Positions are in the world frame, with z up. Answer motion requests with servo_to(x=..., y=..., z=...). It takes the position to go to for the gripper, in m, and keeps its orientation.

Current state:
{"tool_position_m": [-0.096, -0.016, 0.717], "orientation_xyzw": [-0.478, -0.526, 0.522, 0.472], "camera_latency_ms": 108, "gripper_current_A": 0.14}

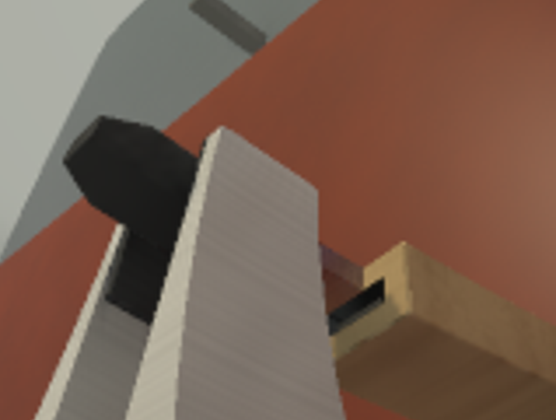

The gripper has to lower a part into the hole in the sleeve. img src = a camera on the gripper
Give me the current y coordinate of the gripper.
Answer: -0.016 m

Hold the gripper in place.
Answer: servo_to(x=-0.096, y=-0.016, z=0.717)
